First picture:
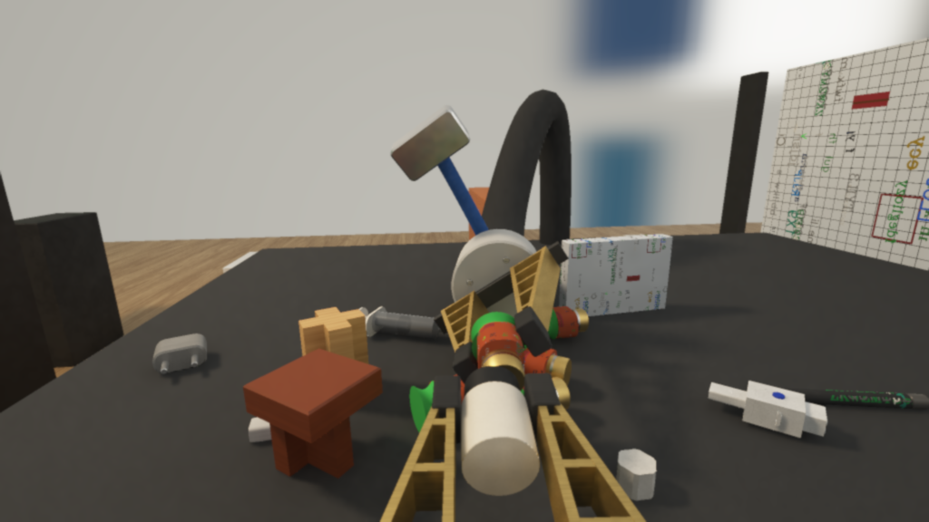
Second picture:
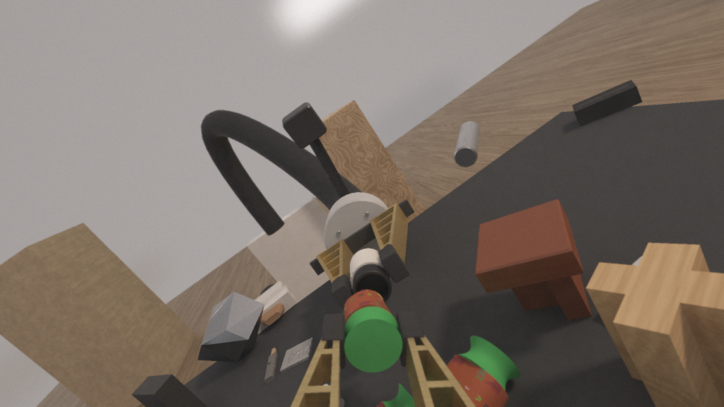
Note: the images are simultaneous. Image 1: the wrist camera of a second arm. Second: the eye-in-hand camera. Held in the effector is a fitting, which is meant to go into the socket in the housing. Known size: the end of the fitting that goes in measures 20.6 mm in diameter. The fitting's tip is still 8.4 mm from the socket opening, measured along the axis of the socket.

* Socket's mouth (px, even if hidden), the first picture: [491, 388]
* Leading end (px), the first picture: [504, 382]
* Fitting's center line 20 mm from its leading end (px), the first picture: [500, 357]
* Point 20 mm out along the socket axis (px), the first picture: [488, 362]
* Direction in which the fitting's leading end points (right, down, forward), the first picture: [0.01, 0.36, -0.93]
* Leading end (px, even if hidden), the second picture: [367, 305]
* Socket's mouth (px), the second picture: [372, 289]
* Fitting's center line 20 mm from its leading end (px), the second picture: [370, 321]
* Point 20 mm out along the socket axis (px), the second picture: [375, 303]
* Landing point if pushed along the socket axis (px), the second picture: [366, 299]
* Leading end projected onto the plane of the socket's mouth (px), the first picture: [506, 393]
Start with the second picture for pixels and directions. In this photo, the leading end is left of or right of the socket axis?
Left
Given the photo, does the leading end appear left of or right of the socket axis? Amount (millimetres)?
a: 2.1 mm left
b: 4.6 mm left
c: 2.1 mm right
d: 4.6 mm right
b
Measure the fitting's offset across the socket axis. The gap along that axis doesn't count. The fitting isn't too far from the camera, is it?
Yes, it is.
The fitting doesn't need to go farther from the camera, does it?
No, it doesn't.
